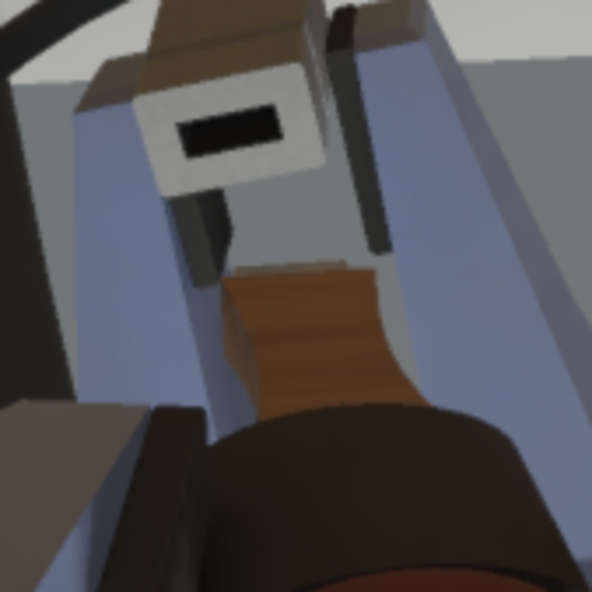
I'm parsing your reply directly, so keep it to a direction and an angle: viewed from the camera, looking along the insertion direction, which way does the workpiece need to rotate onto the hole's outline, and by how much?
counterclockwise 12°

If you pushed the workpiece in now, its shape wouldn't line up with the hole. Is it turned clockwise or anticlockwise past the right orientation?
It's turned clockwise past it.

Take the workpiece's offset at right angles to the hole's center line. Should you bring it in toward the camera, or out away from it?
Out away from it

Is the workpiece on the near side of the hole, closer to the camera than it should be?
Yes

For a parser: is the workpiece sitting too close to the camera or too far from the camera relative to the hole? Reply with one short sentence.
It is too close to the camera.

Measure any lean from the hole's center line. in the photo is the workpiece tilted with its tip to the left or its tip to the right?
left

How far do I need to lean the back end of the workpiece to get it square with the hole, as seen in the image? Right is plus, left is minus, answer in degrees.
-8°

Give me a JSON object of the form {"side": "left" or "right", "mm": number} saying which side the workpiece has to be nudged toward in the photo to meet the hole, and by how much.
{"side": "left", "mm": 5.0}

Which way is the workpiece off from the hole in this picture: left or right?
right

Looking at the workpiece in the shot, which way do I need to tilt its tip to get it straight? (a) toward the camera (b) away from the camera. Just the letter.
a
